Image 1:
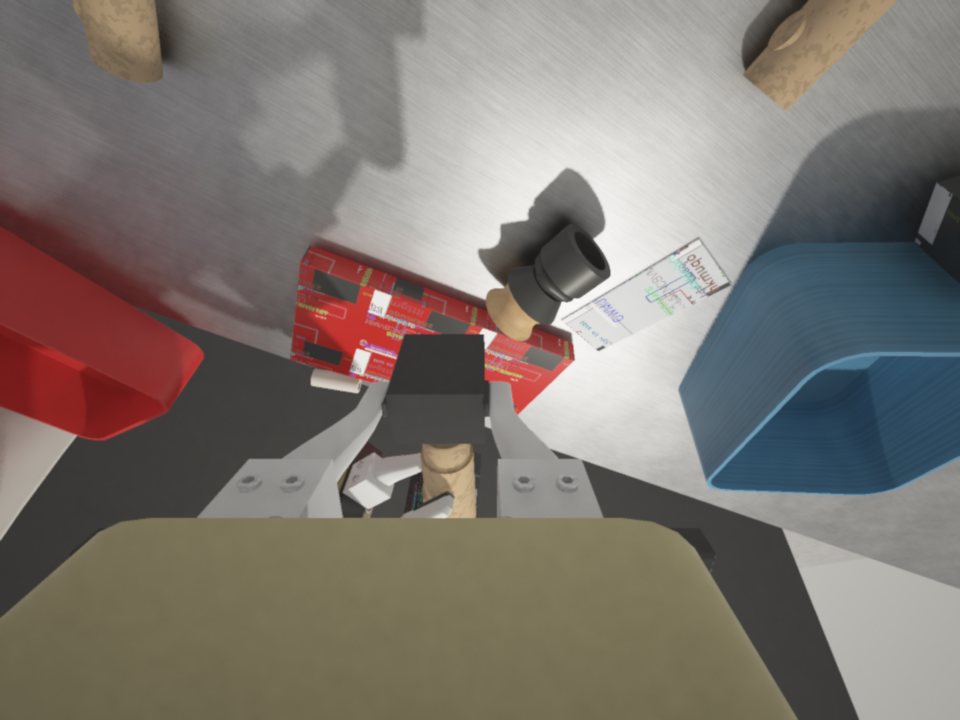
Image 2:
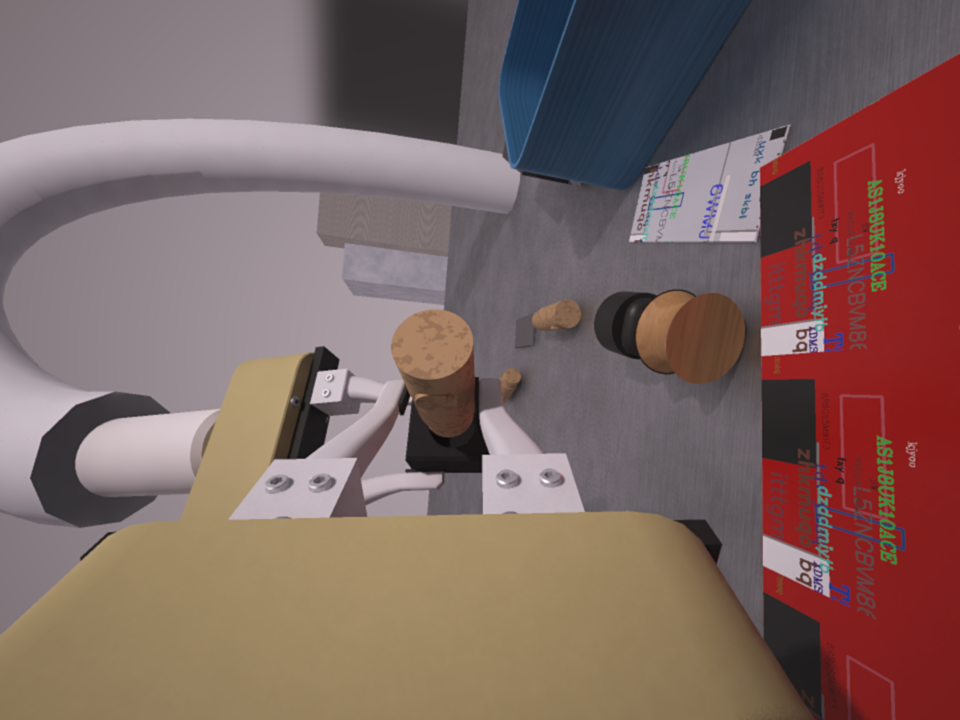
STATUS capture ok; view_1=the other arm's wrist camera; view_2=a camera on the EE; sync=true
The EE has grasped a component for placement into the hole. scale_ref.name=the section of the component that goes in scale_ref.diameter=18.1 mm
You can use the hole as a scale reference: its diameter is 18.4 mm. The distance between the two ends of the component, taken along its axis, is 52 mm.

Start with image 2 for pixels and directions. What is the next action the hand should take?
It's lined up and straight, so guide it straight in.
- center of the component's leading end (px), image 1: [445, 431]
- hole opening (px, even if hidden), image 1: [443, 408]
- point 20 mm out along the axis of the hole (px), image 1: [446, 446]
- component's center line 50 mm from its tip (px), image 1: [451, 510]
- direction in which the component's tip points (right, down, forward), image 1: [-0.01, -0.82, -0.57]
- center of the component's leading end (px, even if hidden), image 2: [449, 414]
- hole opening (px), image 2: [452, 424]
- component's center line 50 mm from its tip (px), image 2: [433, 347]
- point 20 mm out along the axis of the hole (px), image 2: [447, 406]
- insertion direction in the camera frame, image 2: [0.02, 0.49, 0.87]
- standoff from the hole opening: 11.5 mm
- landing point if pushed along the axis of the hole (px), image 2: [452, 424]
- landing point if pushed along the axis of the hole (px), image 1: [443, 408]
